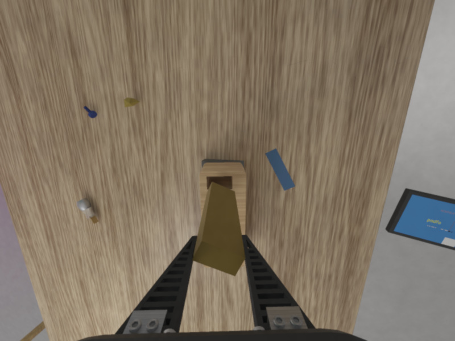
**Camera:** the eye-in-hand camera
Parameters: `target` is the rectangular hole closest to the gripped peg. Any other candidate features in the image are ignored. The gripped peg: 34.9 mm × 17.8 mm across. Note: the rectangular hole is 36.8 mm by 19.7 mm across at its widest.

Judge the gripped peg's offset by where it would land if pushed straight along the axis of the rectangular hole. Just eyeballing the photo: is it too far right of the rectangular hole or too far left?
It's too far right.

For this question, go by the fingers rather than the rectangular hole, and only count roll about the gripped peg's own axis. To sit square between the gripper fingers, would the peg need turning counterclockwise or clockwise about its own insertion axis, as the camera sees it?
Counterclockwise

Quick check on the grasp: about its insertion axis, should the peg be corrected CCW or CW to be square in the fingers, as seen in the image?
CCW

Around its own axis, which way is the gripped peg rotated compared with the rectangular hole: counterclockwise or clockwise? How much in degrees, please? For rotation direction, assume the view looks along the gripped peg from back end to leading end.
25 deg clockwise

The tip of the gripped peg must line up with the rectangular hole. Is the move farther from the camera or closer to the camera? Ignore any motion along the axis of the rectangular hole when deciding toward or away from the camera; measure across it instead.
Closer

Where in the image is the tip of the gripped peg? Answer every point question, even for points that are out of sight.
(220, 191)

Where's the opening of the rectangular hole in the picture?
(219, 182)

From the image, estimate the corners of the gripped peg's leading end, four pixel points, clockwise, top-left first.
(212, 181), (234, 191), (229, 202), (206, 192)

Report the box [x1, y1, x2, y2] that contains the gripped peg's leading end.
[206, 181, 234, 202]

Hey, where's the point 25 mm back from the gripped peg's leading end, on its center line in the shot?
(220, 199)

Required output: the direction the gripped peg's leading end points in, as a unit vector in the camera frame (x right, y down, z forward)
[-0.02, -0.26, 0.97]

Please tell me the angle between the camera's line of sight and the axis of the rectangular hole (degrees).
19

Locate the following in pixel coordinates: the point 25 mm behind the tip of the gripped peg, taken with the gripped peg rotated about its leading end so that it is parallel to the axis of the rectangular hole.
(220, 199)

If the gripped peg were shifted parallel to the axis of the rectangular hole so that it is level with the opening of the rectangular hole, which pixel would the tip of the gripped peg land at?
(220, 189)
